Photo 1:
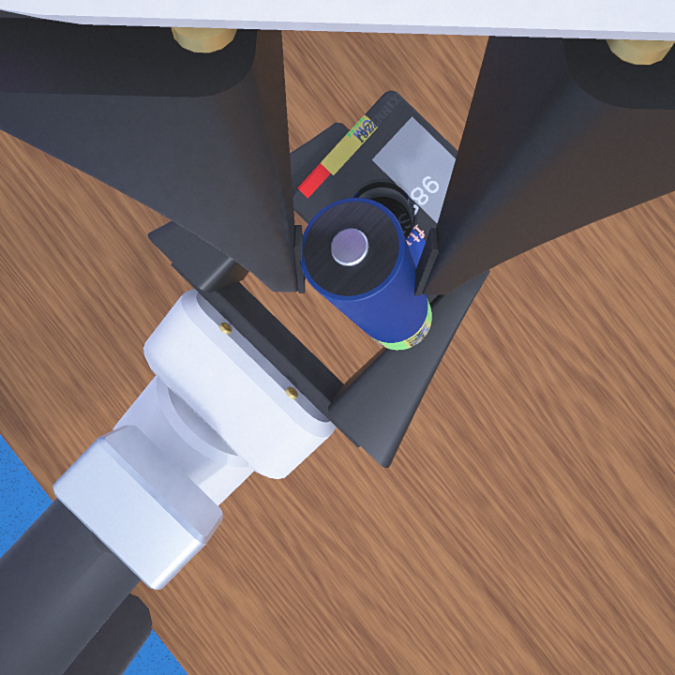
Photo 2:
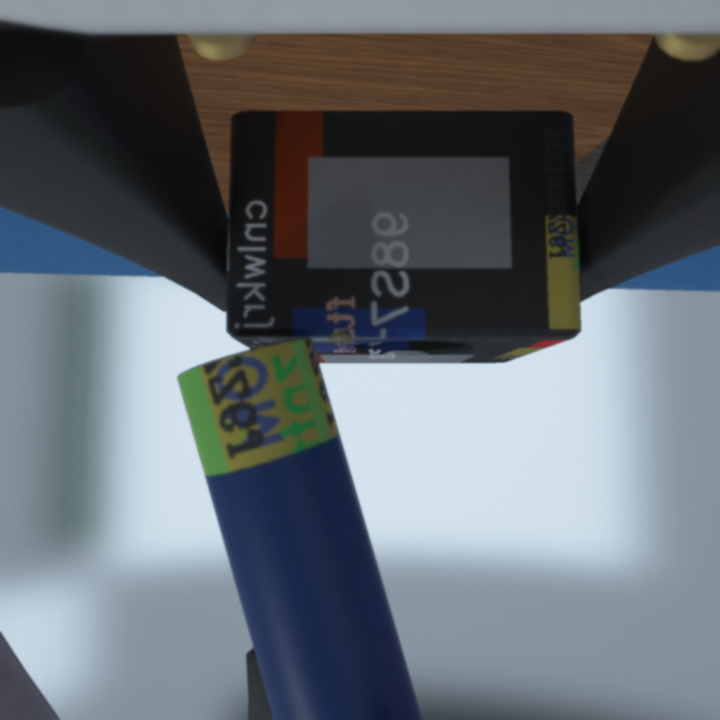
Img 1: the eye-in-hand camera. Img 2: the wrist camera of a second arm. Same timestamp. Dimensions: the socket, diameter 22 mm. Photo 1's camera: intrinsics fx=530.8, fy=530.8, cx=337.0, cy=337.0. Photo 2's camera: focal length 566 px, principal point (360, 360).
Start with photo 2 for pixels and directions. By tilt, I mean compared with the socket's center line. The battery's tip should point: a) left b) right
b

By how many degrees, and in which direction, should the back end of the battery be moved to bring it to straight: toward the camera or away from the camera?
3°, toward the camera

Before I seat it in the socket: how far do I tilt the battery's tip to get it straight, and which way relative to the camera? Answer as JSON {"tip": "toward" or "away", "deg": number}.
{"tip": "away", "deg": 3}

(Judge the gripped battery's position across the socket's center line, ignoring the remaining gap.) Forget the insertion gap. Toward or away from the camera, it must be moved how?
Away from the camera

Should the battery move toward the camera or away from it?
away
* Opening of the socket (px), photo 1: (380, 216)
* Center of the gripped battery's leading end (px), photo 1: (398, 317)
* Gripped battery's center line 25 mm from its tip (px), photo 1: (386, 300)
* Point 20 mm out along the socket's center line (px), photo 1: (379, 206)
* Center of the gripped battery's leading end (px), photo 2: (245, 356)
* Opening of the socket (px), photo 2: (410, 348)
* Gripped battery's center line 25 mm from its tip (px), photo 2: (291, 514)
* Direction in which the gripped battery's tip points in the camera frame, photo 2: [-0.28, -0.96, 0.02]
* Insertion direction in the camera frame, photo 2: [0.00, -1.00, 0.10]
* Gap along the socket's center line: 3.4 mm
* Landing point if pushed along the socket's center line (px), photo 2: (246, 334)
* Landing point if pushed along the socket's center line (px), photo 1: (398, 317)

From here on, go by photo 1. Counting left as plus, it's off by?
-6.0 mm
